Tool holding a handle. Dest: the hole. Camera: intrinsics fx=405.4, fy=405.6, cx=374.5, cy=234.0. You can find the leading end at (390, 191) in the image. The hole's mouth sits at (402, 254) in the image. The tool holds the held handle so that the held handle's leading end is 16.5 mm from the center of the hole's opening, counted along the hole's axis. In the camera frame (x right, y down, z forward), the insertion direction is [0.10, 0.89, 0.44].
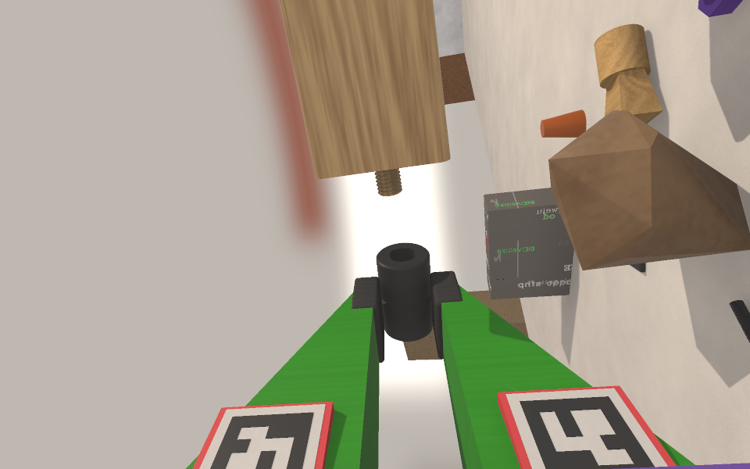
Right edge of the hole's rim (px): (416, 253)
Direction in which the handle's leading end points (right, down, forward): [0.16, 0.87, 0.46]
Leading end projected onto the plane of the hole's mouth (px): (395, 252)

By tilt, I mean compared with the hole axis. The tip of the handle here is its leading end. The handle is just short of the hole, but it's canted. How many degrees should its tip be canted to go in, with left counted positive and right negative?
+3°

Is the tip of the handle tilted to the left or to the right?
The tip is tilted to the right.

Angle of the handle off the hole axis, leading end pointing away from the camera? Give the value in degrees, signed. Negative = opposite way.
+2

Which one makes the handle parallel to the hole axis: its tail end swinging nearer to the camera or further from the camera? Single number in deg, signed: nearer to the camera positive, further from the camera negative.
-2

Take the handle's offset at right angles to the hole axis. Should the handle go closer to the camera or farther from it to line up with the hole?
Closer

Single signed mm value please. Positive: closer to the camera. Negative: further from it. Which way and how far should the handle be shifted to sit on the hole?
1.5
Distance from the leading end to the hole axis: 2.2 mm
